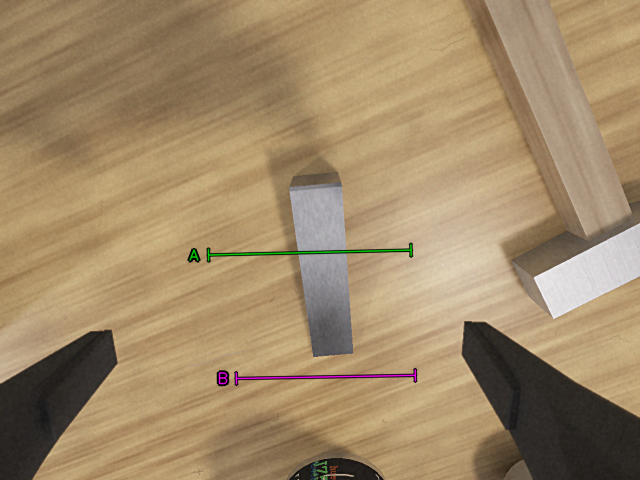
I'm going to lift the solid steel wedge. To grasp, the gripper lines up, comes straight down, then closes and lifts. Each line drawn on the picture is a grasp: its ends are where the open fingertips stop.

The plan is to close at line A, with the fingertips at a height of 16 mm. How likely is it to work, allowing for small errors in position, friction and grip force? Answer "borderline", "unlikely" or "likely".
likely
